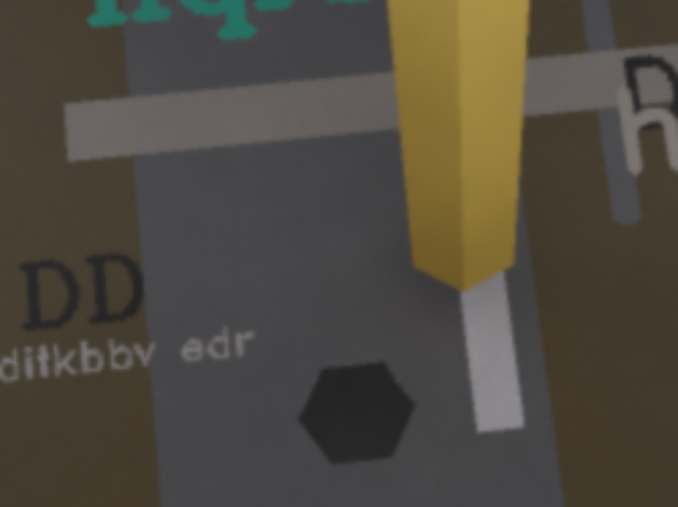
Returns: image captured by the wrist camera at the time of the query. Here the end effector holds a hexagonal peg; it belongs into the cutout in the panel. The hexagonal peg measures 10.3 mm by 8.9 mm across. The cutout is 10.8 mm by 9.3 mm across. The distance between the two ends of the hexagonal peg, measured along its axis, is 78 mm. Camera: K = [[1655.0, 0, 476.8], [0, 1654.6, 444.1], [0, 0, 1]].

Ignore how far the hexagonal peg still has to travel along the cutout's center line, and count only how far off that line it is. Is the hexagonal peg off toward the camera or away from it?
away
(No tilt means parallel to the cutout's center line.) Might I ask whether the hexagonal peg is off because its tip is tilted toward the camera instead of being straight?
Yes
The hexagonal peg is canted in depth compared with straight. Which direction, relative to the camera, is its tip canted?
Toward the camera
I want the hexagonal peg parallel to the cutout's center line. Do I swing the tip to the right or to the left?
left
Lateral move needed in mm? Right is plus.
-10.0 mm
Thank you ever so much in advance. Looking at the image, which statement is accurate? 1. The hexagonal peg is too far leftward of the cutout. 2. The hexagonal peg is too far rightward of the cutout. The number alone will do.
2
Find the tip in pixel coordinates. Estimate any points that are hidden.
(463, 241)
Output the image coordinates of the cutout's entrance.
(356, 410)
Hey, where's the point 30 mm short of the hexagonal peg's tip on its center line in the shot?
(460, 80)
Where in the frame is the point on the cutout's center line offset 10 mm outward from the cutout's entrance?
(351, 380)
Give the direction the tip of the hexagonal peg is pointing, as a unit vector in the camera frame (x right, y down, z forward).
[0.00, 0.27, 0.96]
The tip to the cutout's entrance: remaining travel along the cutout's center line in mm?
Hard to tell from nearly end-on: probably 0 to 10 mm. A look from the side would settle it.
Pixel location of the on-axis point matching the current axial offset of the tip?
(355, 405)
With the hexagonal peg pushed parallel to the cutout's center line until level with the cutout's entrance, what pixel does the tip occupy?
(462, 247)
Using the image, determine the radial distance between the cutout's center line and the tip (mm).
18.1 mm
